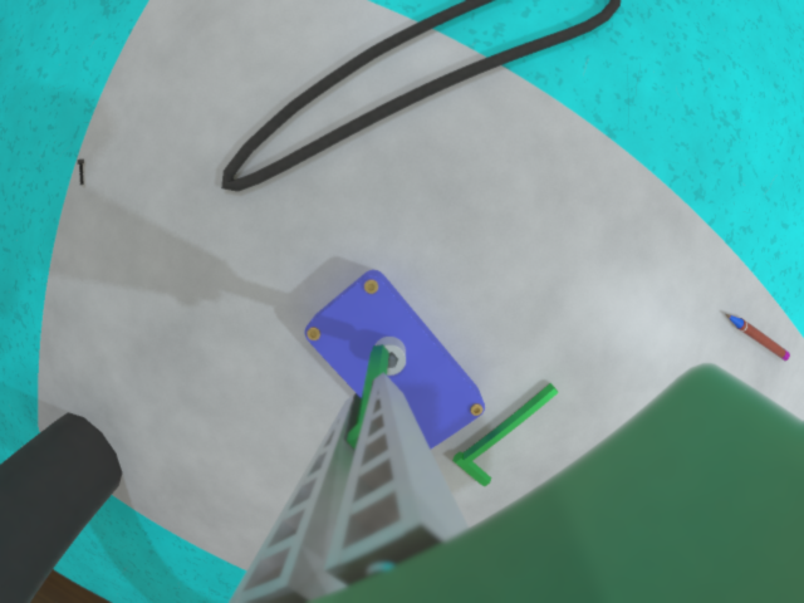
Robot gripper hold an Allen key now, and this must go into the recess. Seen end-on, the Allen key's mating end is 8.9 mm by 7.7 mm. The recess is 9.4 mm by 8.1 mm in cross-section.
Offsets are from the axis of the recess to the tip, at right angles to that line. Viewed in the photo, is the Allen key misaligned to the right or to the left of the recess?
Left

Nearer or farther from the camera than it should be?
nearer
